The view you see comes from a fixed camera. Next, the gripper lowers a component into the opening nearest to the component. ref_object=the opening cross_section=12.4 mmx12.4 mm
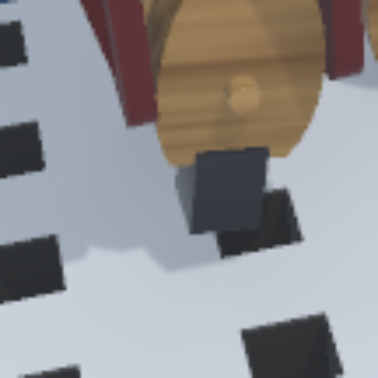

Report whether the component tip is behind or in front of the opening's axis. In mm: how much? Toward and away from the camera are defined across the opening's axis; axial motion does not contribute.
7 mm in front
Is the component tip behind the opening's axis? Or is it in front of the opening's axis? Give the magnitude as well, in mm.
7 mm in front
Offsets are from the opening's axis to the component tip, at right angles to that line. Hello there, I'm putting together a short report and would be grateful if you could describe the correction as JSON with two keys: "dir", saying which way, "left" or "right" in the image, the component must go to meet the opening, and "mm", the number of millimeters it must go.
{"dir": "right", "mm": 6}
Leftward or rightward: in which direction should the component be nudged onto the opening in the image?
Rightward
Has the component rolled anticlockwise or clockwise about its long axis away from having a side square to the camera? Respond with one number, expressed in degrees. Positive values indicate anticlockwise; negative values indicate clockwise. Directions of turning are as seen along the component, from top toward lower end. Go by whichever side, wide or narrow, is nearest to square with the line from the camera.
17.0
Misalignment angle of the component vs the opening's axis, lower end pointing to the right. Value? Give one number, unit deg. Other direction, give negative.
-10.8
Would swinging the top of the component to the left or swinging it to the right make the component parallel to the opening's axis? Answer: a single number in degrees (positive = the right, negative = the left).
-10.8
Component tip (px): (216, 208)
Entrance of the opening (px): (254, 222)
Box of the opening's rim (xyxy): [209, 189, 301, 256]
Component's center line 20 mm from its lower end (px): (228, 107)
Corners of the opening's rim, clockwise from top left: (209, 204), (285, 189), (301, 240), (223, 256)
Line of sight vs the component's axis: 48.1 deg
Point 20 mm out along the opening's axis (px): (242, 126)
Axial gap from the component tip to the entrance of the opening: 10 mm
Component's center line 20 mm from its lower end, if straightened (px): (202, 108)
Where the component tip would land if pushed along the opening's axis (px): (223, 256)
